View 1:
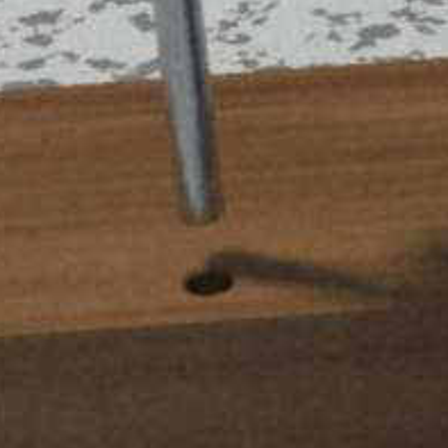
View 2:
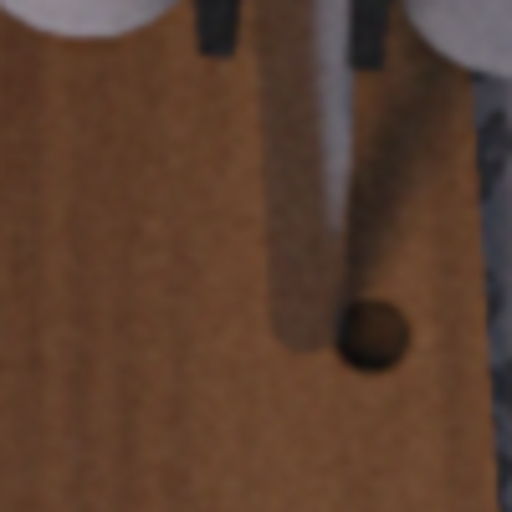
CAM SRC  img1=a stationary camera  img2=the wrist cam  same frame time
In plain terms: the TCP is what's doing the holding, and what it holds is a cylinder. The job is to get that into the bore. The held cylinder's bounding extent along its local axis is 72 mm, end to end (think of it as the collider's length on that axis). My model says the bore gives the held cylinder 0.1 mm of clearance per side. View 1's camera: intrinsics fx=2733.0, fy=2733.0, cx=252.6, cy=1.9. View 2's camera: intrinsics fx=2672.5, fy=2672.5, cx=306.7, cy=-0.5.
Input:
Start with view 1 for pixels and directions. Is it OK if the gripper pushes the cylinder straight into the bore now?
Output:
Not yet. Swing the cylinder's upper end 3° farther from the camera, pivoting on its tip. Shift the cylinder 0.004 m closer to the camera. Then guide it straight in.
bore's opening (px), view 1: (209, 280)
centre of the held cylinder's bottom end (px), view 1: (201, 212)
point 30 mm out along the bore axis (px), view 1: (180, 37)
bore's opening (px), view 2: (371, 332)
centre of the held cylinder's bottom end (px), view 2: (306, 316)
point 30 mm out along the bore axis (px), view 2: (357, 196)
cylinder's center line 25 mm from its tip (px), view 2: (306, 196)
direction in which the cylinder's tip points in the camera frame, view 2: [0.00, 0.40, 0.92]
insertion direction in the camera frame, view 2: [0.05, 0.39, 0.92]
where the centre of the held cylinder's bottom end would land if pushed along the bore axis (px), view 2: (310, 341)
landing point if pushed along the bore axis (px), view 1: (206, 259)
